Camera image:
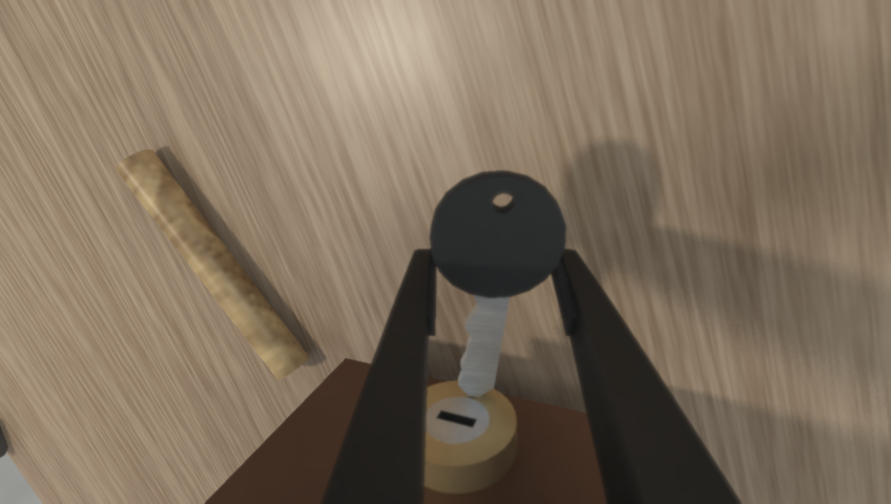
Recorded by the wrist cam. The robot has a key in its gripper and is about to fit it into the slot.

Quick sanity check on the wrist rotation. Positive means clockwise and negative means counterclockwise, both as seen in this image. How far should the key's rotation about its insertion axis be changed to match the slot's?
22.9°
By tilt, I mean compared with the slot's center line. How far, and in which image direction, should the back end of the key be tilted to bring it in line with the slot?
8.3° to the left
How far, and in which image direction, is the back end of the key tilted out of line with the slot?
8.3° to the right
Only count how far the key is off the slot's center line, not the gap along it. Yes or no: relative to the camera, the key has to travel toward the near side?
Yes
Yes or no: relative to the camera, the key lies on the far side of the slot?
Yes
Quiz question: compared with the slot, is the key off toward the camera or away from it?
Away from it
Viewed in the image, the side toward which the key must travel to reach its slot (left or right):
Left
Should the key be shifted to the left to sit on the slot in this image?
Yes
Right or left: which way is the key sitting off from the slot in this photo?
right
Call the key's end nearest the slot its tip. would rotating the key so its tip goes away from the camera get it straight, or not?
no
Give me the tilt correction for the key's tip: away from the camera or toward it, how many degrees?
Toward the camera, 4.1°
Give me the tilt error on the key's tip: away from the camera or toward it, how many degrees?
Away from the camera, 4.1°
